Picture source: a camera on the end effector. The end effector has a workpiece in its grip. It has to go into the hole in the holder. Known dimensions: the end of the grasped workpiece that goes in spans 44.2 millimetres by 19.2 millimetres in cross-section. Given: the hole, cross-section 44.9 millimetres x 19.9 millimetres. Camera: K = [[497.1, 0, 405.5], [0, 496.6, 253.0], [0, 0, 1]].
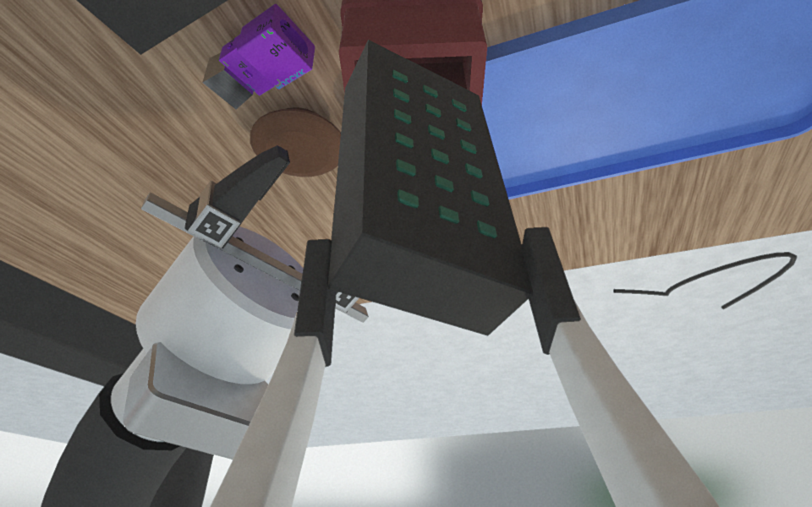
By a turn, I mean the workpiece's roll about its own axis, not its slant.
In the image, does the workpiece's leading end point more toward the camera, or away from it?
Away
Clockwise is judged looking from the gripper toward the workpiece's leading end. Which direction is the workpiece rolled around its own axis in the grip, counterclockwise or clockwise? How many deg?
Clockwise, 30°
